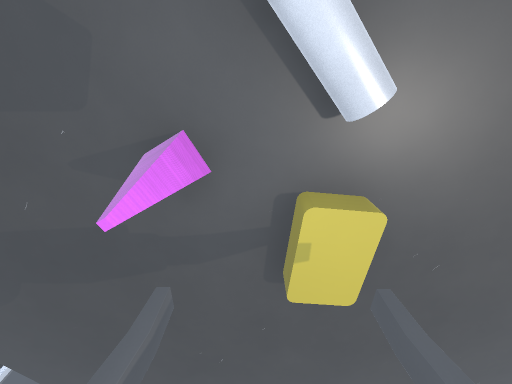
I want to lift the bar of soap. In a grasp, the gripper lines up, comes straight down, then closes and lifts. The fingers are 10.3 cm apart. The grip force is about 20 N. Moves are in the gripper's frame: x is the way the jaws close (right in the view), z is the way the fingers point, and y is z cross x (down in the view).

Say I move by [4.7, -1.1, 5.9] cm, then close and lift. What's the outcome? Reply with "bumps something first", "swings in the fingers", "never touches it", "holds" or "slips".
holds

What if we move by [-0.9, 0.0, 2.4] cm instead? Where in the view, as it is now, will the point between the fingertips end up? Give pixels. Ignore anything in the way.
[255, 265]

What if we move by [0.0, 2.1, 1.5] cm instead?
[269, 302]

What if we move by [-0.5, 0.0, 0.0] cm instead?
[264, 298]

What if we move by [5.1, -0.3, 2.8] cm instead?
[351, 257]

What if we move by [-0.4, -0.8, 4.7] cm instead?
[263, 233]

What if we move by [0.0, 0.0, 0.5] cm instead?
[272, 290]
